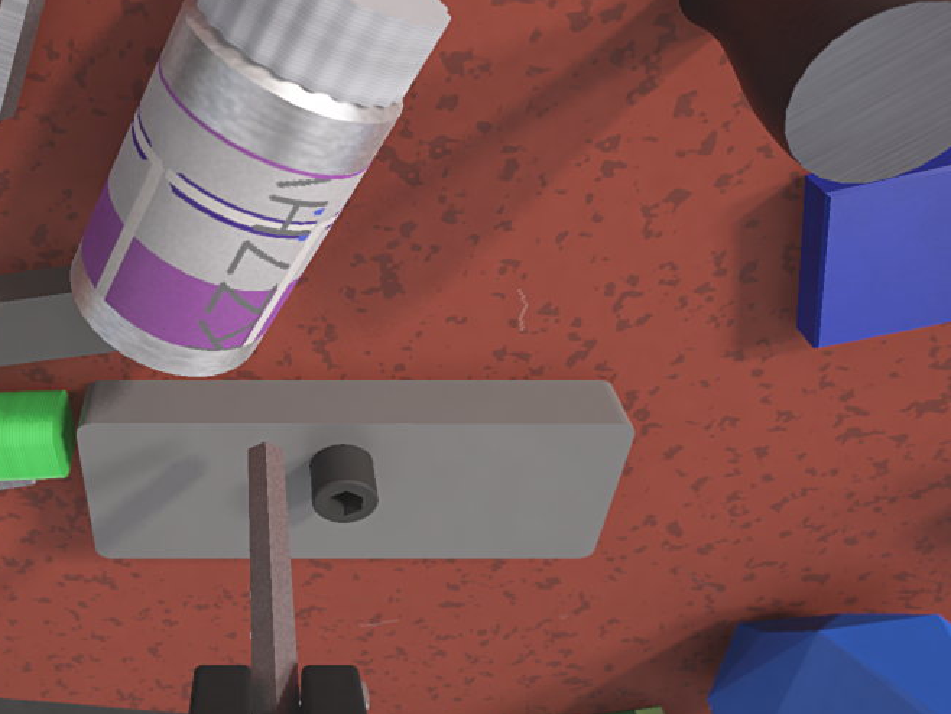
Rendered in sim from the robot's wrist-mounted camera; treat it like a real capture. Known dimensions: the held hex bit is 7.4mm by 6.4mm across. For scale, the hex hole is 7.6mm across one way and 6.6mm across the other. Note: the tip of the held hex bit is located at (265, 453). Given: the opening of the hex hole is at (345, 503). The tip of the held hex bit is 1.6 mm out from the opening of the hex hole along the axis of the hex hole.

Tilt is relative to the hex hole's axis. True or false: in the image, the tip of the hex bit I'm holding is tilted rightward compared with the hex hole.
False
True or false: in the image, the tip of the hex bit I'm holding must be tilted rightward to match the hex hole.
True
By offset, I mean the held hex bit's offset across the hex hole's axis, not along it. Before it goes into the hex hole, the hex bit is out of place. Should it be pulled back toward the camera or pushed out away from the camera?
Pushed out
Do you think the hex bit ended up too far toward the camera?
Yes
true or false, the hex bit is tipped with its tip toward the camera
false
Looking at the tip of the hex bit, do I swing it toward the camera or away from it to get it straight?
Toward
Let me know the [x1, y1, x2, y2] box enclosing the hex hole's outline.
[328, 491, 362, 515]
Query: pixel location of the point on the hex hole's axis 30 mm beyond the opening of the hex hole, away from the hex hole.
(362, 666)
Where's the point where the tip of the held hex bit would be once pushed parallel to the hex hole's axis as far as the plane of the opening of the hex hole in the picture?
(265, 446)
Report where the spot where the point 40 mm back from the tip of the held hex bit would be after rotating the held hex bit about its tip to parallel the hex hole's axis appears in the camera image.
(266, 690)
